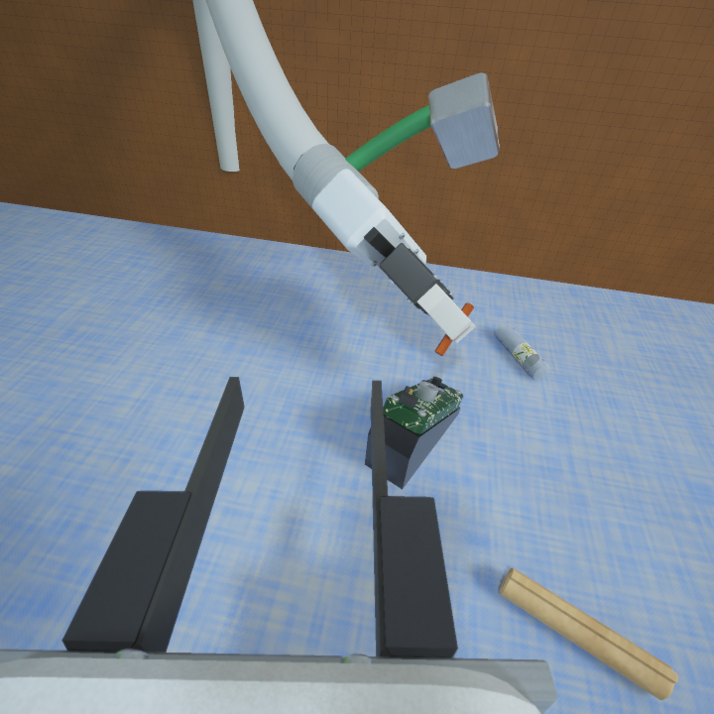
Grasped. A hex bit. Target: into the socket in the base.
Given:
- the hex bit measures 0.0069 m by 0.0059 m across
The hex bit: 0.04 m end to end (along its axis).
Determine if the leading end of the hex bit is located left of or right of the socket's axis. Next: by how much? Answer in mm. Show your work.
Tip at (438, 353), socket at (429, 385)
Gap along the axis ≈ 25.0 mm
Pushed straight in, it lands at (424, 385)
Its miss has a component of 4.6 px left
Scale that way ≈ 1.44 px/mm
Offset = 4.6 / 1.44 = 3.2 mm
So: 3.2 mm left

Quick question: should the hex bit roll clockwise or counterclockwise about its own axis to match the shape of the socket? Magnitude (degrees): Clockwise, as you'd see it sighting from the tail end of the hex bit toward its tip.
Unclear from this view: probably between 40° clockwise and 6° counterclockwise. I'd look again from closer, or from another side.

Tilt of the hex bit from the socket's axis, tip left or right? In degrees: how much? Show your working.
Tip at (438, 353)
30 mm back along its center line: (462, 317)
If it were straight, that would be at (456, 313)
The difference has a component of 7.2 px right
At about 1.51 px/mm, that's 7.2 / 1.51 = 4.8 mm
Its tail end leans asin(4.8 / 30) = 9° that way, so its tip points left
So: 9° left

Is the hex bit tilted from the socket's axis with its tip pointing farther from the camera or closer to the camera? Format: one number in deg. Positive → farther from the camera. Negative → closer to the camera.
-19
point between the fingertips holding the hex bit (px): (463, 332)
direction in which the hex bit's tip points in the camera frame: [-0.54, 0.84, 0.01]
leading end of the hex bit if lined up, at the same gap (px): (443, 354)
